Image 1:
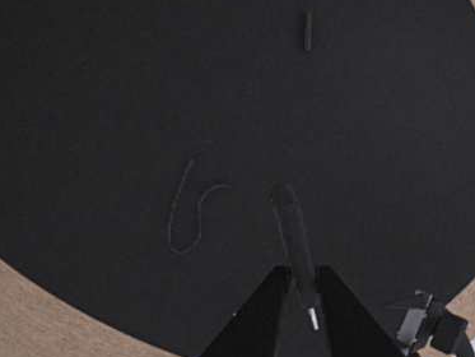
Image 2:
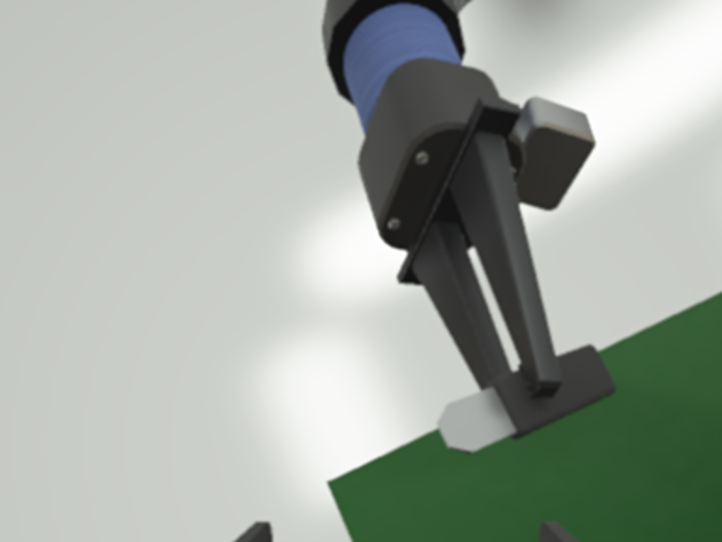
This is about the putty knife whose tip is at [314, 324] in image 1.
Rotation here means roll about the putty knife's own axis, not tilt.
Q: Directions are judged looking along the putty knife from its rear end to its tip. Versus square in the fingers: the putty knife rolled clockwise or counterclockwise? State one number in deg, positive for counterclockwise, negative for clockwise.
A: 16
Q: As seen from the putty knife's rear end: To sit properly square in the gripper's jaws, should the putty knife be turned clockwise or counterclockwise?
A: Clockwise
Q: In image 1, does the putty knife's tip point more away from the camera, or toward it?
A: Away
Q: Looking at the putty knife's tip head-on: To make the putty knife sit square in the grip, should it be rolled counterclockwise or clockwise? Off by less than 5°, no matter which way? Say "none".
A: Counterclockwise
